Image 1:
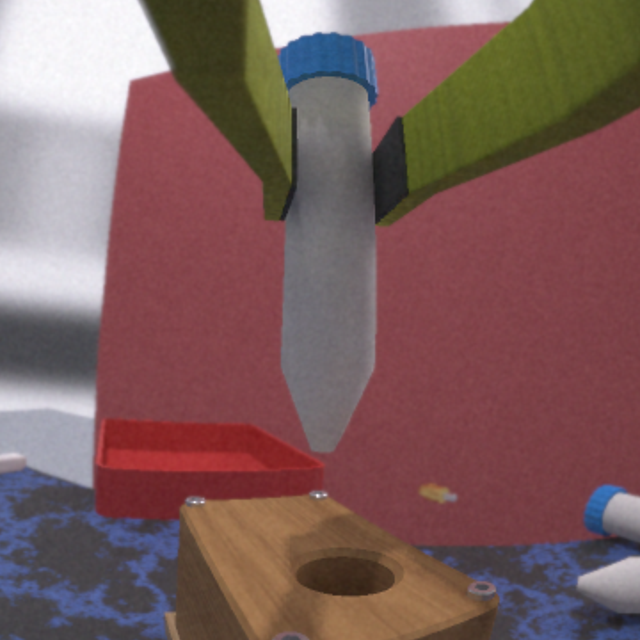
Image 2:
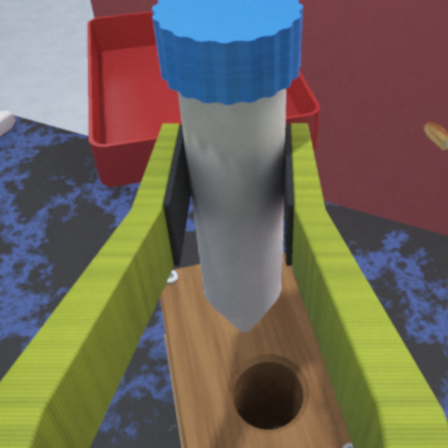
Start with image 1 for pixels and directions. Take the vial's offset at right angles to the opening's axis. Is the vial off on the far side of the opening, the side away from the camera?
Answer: Yes

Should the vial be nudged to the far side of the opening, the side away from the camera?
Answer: No

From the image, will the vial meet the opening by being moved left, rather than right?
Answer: No
